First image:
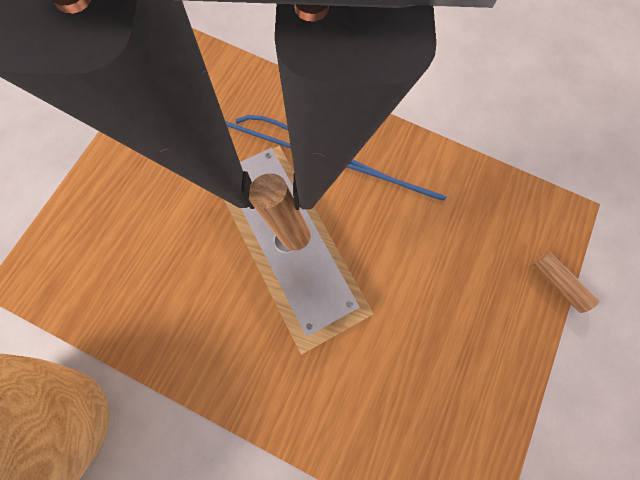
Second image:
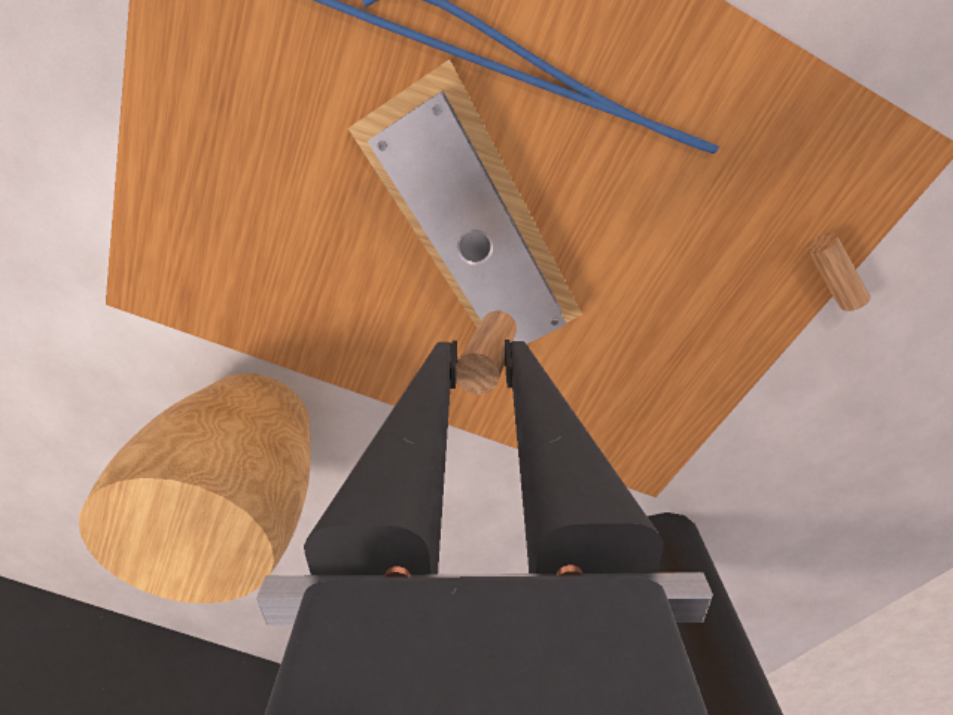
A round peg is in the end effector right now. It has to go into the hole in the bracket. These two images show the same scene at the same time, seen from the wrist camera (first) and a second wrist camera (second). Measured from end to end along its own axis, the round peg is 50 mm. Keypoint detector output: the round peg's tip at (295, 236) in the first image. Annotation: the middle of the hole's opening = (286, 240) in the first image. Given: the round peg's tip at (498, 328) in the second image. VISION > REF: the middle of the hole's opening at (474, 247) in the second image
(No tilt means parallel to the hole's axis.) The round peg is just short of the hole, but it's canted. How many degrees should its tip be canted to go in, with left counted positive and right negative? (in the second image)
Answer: +11°
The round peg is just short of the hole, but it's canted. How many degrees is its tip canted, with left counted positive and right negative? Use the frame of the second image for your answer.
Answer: -11°
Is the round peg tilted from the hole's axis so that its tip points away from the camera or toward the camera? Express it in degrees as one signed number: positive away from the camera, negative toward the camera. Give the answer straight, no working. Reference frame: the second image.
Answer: 8
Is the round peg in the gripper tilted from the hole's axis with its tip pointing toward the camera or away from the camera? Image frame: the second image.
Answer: away
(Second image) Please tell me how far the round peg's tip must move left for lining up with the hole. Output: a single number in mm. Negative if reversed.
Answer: 10
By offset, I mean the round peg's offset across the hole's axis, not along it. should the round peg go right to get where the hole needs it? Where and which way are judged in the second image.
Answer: no
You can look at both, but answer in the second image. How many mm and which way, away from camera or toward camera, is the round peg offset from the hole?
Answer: 15 mm away from the camera.
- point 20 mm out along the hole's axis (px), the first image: (284, 233)
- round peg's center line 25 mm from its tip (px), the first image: (283, 216)
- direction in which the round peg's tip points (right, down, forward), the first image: [0.17, 0.37, 0.91]
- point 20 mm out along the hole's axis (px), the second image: (474, 259)
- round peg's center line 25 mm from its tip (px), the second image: (488, 348)
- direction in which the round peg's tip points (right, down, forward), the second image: [0.20, -0.39, 0.90]
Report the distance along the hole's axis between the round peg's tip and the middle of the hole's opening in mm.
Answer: Can't tell exactly from this far: roughly 61 to 91 mm. A closer look would help.
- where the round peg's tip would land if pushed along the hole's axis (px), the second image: (494, 272)
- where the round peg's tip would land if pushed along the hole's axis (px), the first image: (300, 259)
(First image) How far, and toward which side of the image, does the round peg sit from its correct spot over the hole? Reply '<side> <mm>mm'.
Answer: right 11mm
